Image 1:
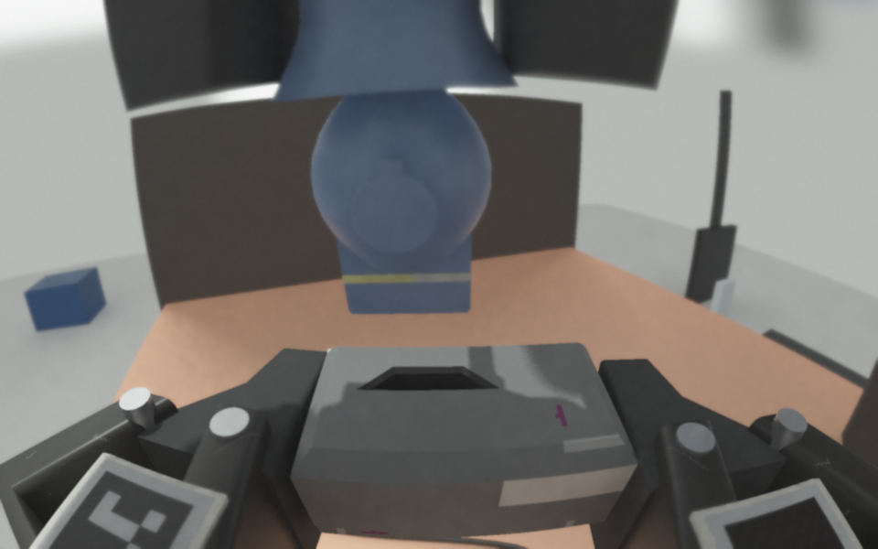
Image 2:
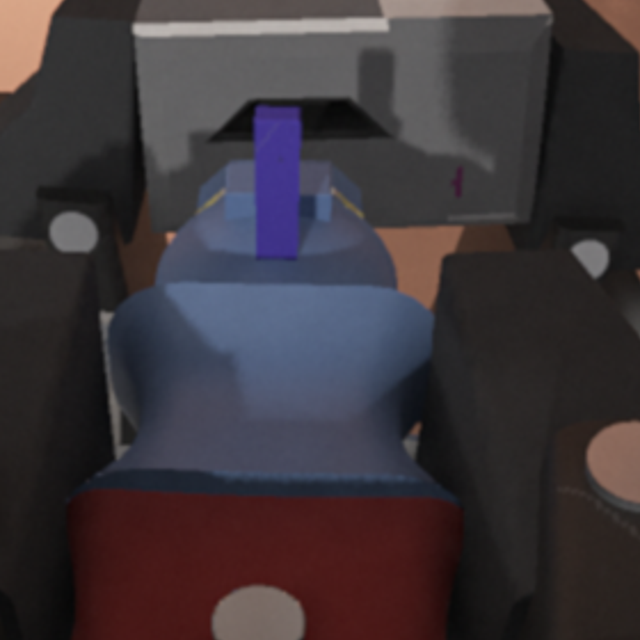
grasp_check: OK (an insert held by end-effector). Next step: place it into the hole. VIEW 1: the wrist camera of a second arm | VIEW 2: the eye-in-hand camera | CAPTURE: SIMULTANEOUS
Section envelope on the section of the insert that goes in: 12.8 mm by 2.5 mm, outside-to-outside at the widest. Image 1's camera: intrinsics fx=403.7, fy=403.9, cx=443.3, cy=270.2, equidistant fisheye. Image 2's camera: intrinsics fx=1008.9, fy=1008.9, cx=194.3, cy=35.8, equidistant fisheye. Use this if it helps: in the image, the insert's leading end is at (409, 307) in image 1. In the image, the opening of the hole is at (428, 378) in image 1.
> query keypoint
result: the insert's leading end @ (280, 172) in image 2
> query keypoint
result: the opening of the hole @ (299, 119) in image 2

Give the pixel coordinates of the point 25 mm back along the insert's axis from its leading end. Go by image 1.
(393, 58)
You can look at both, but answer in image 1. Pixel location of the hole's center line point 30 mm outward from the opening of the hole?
(423, 113)
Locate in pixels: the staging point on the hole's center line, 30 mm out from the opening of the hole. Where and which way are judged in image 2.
(310, 337)
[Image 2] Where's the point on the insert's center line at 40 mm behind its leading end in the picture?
(261, 609)
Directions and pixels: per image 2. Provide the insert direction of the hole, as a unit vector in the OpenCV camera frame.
[0.07, -0.38, 0.92]
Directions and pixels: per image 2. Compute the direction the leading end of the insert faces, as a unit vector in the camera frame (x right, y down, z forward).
[0.09, -0.42, 0.90]
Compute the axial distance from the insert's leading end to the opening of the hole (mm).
9.9 mm
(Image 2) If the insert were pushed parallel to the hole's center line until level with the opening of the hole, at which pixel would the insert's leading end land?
(279, 116)
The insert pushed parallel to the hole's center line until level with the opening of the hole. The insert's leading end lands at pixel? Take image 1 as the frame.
(413, 376)
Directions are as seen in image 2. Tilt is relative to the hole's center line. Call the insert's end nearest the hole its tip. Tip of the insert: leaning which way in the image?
Right
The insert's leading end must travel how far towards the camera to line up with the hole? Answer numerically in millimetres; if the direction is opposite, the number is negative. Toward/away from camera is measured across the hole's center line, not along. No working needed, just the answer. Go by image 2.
-0.4
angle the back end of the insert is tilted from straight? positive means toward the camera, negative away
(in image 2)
-2.4°
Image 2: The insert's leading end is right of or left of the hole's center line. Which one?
Left
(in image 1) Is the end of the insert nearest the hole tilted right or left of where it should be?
right
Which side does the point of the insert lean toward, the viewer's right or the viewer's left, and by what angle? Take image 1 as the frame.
The viewer's right, 1.6°
